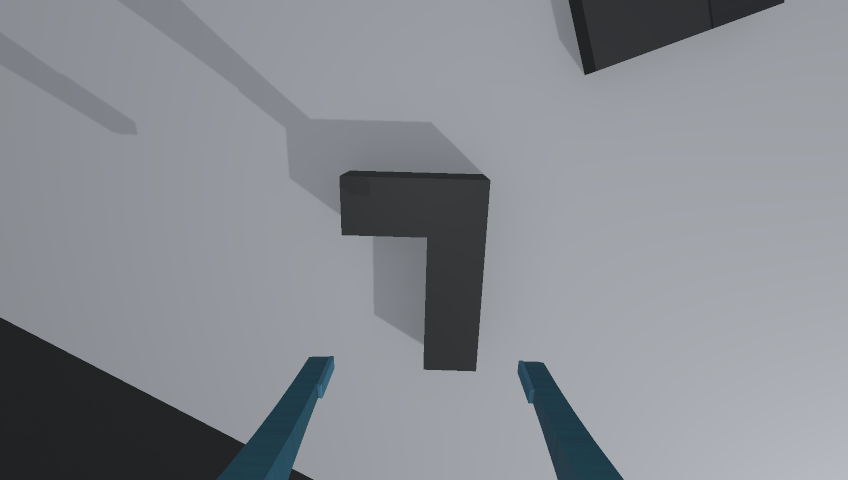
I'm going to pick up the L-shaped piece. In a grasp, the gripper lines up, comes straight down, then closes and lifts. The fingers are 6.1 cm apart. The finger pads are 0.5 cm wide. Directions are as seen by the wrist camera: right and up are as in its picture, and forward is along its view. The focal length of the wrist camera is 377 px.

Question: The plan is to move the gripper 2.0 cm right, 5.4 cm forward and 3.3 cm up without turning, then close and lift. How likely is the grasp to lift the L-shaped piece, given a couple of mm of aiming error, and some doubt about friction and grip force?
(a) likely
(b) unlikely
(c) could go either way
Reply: a
